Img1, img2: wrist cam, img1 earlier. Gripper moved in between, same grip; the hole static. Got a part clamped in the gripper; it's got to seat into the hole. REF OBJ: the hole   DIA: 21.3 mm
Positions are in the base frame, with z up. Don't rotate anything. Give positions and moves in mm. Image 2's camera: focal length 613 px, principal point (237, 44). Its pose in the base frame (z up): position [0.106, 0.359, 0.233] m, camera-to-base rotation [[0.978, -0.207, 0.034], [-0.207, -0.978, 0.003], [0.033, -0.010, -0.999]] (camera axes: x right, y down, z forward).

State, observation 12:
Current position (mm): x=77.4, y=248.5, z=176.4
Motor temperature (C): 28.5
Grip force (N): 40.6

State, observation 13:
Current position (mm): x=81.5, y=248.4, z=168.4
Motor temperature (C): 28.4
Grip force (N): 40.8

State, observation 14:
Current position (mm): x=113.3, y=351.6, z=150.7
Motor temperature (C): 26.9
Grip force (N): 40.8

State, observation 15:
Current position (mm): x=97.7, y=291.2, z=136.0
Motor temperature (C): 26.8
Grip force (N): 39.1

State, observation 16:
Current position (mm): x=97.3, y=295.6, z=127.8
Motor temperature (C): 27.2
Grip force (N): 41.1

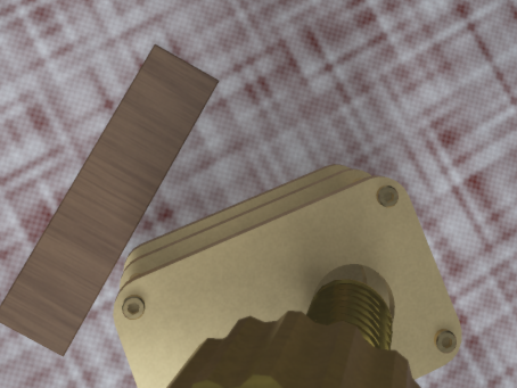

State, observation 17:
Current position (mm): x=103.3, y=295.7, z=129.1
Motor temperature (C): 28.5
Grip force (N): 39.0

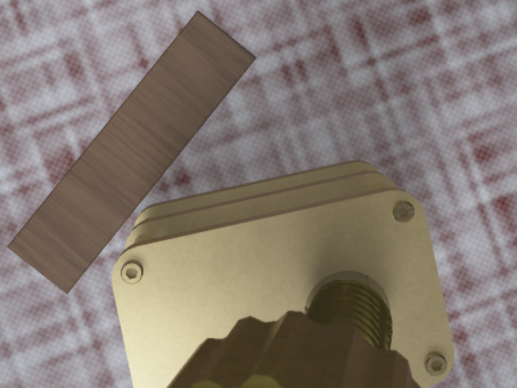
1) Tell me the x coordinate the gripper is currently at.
103.3 mm

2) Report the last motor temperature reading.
28.5 C
